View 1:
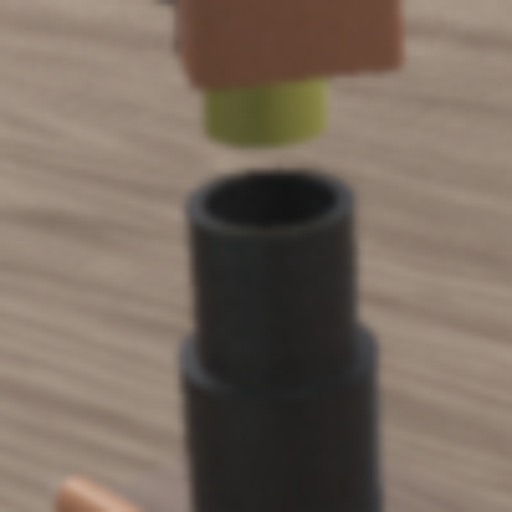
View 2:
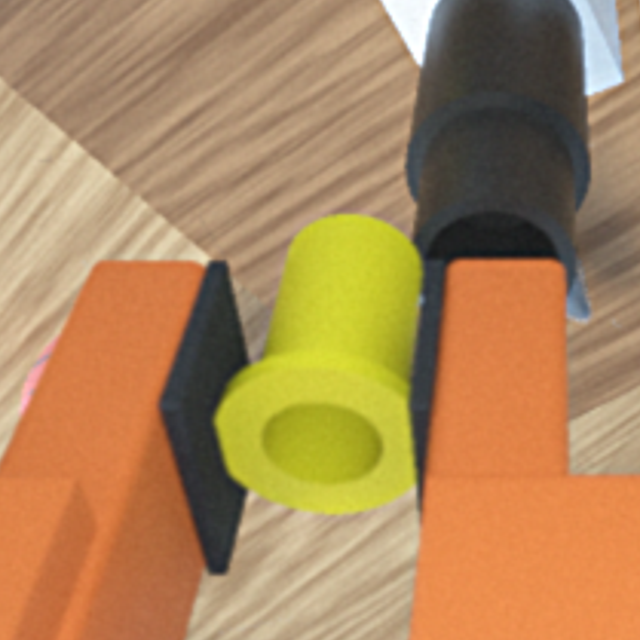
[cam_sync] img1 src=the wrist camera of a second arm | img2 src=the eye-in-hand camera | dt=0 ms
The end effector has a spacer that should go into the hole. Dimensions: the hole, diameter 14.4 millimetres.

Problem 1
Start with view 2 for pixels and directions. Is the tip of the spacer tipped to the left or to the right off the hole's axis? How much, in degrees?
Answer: 0.6° left
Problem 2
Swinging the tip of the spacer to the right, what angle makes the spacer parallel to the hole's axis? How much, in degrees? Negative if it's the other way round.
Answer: 0.6
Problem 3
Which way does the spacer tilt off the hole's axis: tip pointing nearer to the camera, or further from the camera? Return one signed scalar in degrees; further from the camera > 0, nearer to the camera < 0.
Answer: -0.1
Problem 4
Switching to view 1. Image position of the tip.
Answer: (265, 125)
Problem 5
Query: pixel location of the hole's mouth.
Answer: (270, 200)
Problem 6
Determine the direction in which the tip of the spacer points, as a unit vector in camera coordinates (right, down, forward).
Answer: [0.01, 0.91, 0.41]
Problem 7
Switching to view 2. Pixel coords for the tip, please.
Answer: (354, 268)
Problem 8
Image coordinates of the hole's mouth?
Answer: (492, 266)
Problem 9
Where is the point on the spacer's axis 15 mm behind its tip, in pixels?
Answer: (336, 368)
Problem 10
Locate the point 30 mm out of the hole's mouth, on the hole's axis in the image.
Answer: (481, 481)
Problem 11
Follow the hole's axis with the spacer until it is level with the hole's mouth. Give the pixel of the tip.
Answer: (358, 251)
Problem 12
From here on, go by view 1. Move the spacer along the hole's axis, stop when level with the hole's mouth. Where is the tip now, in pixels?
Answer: (266, 149)
